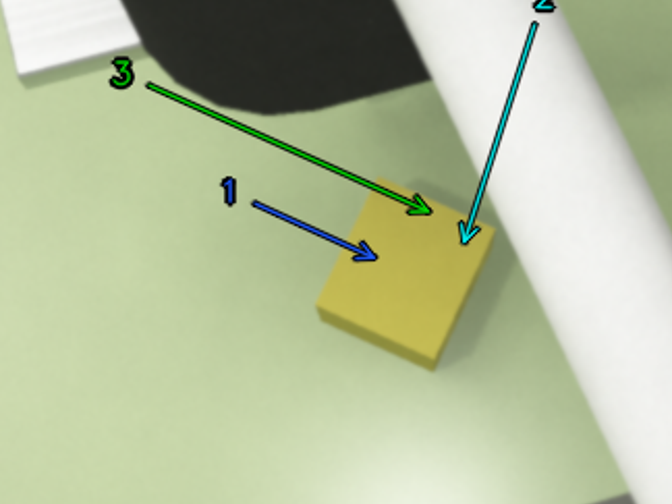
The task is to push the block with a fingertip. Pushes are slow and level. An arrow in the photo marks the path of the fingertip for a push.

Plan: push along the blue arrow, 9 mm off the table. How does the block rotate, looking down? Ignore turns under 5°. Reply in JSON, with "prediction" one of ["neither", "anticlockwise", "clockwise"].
{"prediction": "neither"}
